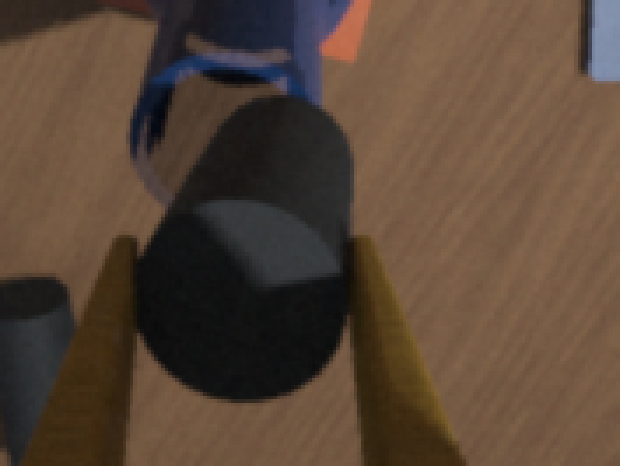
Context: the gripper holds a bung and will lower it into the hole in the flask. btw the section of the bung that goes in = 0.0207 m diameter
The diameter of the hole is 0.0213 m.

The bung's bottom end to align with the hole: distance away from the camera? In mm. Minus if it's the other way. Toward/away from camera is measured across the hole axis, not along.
-1.0

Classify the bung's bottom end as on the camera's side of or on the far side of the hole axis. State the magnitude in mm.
1.0 mm to the far side

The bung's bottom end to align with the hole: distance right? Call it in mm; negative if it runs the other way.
-7.5

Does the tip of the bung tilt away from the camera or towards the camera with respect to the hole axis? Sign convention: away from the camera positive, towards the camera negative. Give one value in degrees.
7

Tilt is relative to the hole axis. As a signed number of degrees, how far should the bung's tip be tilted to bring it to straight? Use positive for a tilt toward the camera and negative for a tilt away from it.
+7°

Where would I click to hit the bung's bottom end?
[280, 164]

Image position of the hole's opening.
[225, 142]

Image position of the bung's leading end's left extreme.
[209, 156]

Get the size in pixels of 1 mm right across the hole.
7.6

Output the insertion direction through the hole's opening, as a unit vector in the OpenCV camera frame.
[0.04, -0.36, 0.93]

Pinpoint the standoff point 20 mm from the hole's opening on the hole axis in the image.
[216, 214]

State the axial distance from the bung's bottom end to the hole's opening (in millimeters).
3.1

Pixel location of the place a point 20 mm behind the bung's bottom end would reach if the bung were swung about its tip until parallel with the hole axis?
[277, 240]

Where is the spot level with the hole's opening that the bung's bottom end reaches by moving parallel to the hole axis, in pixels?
[281, 154]
